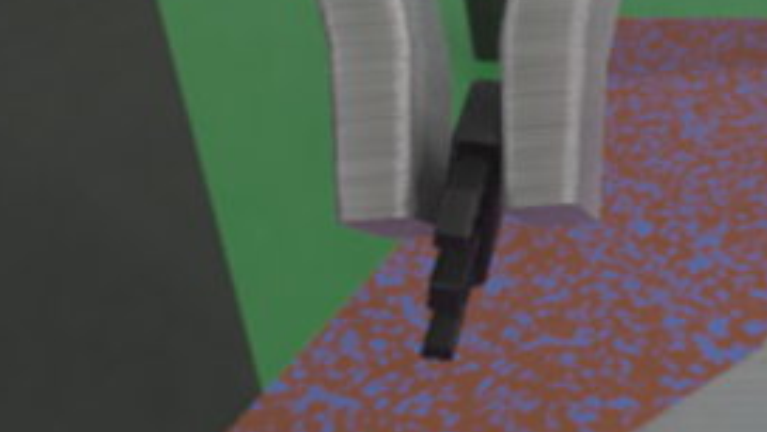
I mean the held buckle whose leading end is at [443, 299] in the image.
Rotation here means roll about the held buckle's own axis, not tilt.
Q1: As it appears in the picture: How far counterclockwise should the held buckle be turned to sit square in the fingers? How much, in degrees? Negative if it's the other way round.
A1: 16

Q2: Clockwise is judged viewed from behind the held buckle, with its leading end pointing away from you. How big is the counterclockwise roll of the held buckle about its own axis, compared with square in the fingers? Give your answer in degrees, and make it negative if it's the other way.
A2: 16

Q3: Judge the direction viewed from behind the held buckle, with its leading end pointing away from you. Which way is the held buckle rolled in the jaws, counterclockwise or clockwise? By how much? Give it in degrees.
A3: counterclockwise, 16°

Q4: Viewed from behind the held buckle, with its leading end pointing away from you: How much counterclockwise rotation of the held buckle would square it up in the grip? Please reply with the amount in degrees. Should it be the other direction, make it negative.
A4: -16
